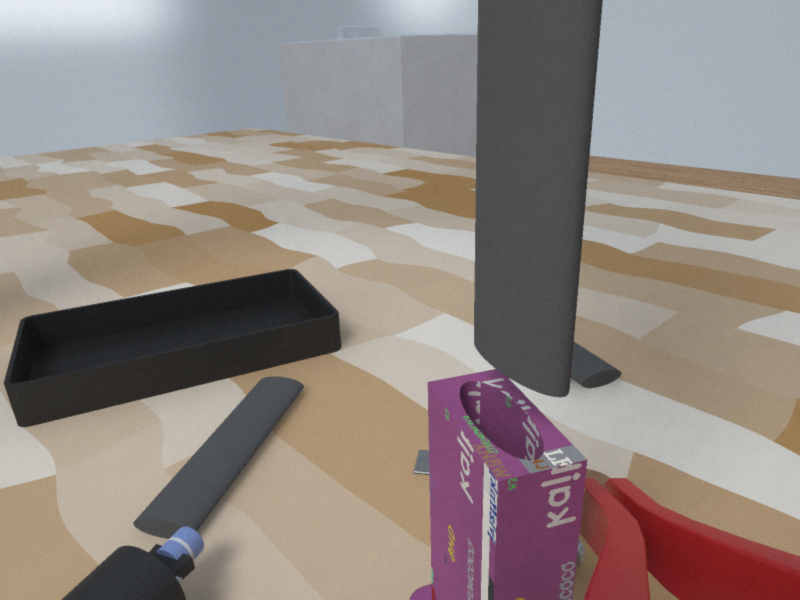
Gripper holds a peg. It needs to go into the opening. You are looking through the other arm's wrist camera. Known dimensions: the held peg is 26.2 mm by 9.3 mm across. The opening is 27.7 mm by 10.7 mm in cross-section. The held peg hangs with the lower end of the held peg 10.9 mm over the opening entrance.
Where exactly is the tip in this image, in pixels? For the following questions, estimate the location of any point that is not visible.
(517,363)

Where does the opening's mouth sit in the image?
(498,416)

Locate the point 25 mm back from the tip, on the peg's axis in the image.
(523,230)

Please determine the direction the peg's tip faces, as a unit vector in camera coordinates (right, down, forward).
[0.04, 0.92, 0.39]

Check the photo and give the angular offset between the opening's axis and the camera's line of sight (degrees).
57

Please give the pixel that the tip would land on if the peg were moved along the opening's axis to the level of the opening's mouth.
(515,414)

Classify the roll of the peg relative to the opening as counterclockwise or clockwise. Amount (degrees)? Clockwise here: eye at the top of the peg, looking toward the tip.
8° counterclockwise

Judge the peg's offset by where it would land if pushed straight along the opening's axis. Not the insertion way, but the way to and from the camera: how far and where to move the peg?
1.2 mm closer to the camera
